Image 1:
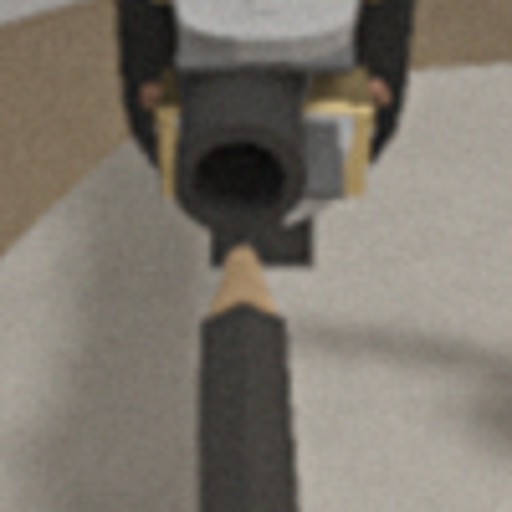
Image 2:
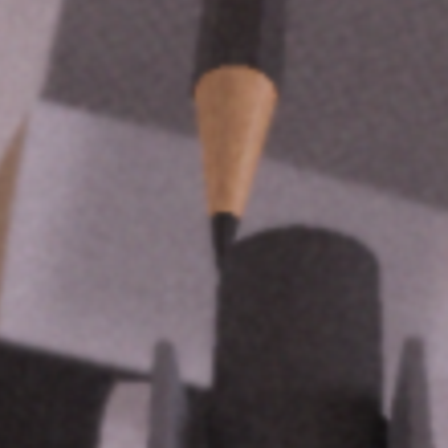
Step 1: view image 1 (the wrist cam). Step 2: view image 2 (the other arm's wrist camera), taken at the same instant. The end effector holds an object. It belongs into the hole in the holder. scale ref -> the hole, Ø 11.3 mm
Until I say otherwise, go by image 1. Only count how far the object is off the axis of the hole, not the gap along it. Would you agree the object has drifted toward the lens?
No
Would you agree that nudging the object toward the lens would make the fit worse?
No
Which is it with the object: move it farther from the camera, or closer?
Move it closer to the camera, 7.8 mm.
